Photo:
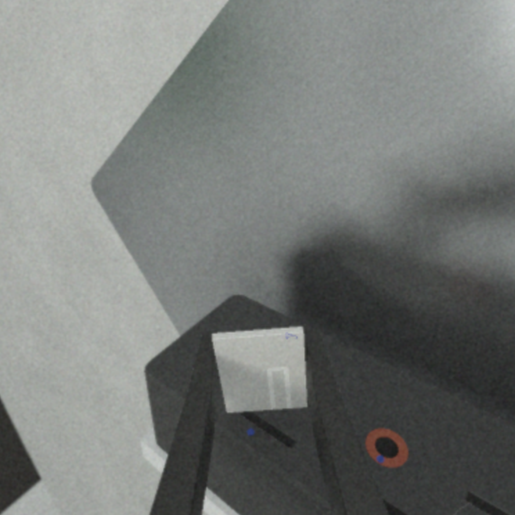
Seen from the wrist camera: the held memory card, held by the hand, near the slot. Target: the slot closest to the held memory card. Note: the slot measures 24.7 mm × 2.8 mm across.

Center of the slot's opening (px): [259, 421]
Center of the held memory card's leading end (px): [266, 406]
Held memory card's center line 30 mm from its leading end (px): [258, 338]
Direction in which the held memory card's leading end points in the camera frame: [0.10, 0.86, 0.50]
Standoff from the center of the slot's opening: 5 mm
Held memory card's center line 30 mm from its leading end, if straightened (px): [266, 329]
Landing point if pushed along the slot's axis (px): [266, 419]

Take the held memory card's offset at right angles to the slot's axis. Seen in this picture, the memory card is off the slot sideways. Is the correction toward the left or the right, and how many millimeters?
Toward the left, 2 mm

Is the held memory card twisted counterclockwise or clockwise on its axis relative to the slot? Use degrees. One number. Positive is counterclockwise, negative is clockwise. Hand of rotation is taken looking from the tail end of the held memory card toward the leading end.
38

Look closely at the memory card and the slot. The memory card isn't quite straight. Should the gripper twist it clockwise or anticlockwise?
clockwise

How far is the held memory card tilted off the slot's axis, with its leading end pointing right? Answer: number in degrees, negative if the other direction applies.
4

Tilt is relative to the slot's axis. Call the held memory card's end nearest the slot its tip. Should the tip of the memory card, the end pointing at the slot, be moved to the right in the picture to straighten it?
No

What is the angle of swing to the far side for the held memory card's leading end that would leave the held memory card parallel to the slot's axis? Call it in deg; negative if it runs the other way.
-6

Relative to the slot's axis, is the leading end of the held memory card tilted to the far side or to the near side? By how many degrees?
Far side, 6 deg
